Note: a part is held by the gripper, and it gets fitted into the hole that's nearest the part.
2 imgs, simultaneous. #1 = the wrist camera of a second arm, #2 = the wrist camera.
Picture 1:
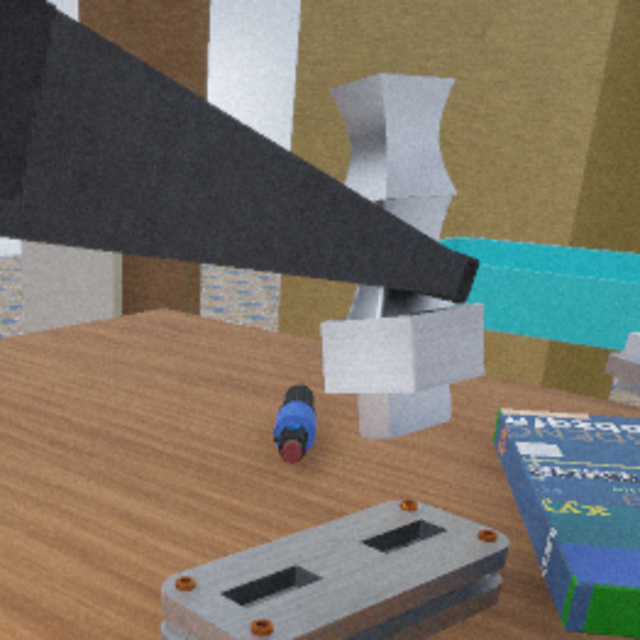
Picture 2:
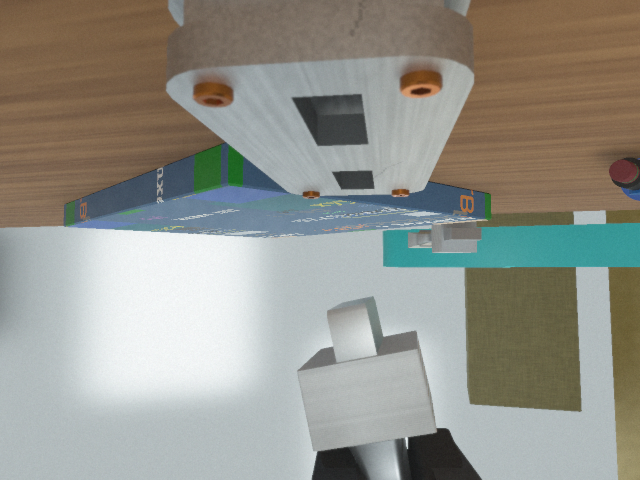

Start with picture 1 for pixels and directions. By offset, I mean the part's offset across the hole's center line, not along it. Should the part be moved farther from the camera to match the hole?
Yes
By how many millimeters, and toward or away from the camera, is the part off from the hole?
4.6 mm toward the camera.
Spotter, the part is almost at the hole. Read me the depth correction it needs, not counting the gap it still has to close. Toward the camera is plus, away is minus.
-4.6 mm
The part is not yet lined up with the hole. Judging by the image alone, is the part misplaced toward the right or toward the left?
Toward the left
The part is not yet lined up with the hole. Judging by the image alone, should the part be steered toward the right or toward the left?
Toward the right
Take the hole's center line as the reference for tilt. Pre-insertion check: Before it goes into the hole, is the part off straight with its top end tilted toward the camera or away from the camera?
Its top end is tilted 7.3° away from the camera.
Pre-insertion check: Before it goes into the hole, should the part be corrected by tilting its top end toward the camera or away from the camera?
Its top end should be tilted 7.3° toward the camera.
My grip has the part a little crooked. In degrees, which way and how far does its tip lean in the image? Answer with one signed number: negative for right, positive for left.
-9.9°
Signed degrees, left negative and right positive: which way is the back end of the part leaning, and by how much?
-9.9°
